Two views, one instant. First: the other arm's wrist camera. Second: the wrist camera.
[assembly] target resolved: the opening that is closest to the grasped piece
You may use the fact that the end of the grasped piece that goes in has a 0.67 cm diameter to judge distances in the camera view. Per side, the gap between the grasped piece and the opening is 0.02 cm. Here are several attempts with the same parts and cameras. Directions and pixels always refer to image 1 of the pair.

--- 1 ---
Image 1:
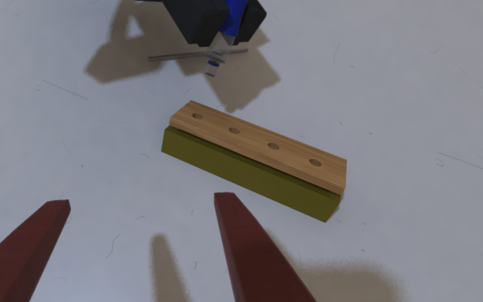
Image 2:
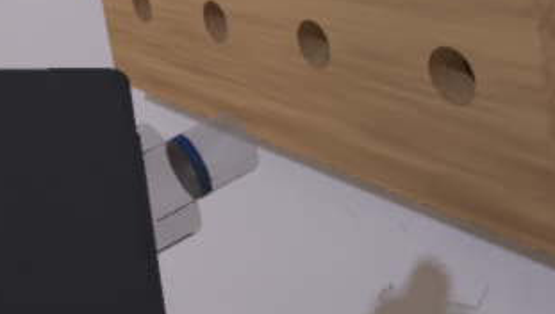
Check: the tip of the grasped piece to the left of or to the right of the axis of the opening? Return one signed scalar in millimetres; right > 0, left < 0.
1.3

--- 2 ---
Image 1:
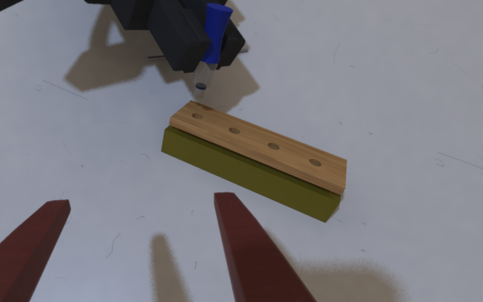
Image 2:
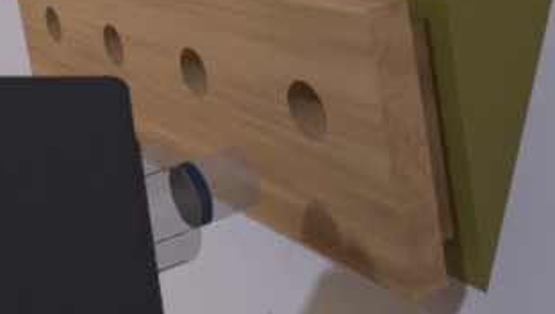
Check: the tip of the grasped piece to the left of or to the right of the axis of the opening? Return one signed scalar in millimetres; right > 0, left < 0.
-2.1

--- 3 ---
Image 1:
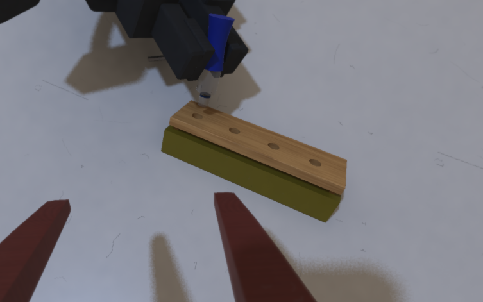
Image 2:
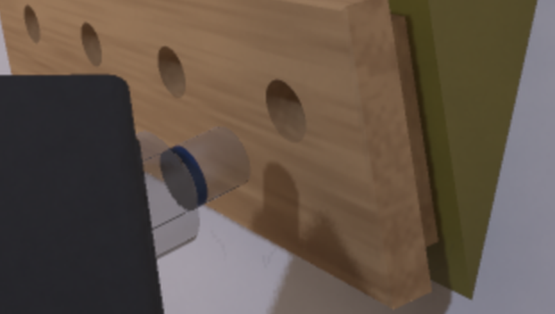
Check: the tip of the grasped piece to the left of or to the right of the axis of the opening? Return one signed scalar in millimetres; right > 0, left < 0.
2.0

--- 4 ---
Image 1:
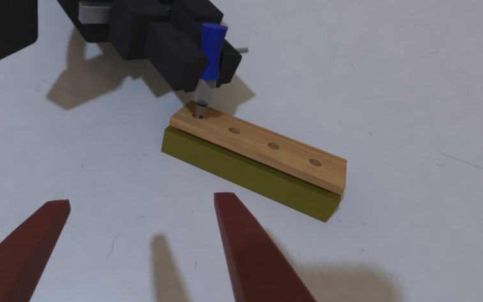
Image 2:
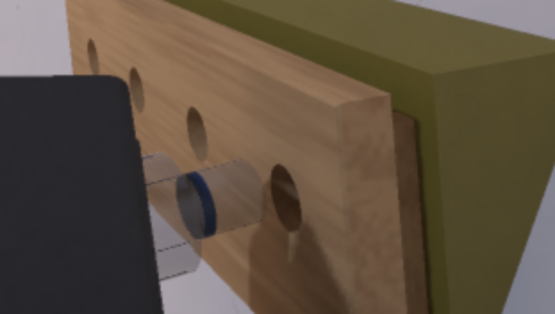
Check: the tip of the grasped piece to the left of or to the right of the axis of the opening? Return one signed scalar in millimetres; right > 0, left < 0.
1.4

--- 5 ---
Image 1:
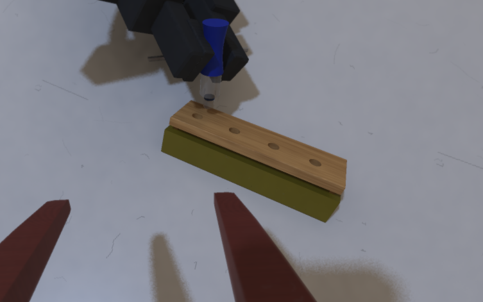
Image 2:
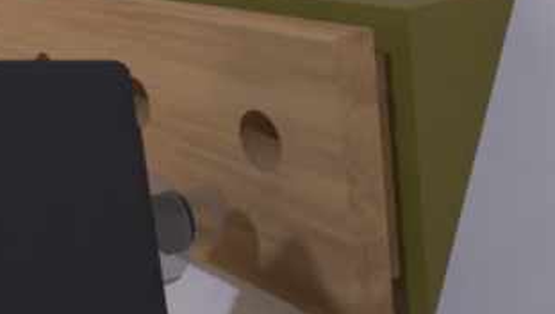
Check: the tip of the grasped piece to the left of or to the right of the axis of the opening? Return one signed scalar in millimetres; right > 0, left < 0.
5.4

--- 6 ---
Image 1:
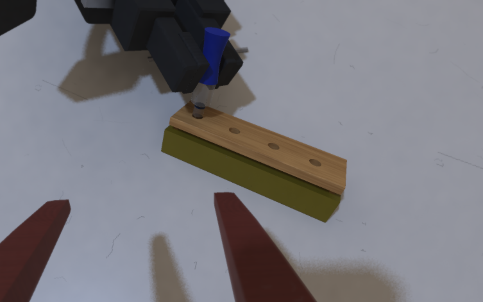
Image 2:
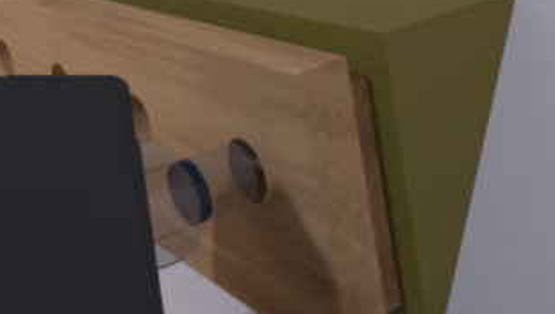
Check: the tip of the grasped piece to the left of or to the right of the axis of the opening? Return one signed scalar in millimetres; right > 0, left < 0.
0.0
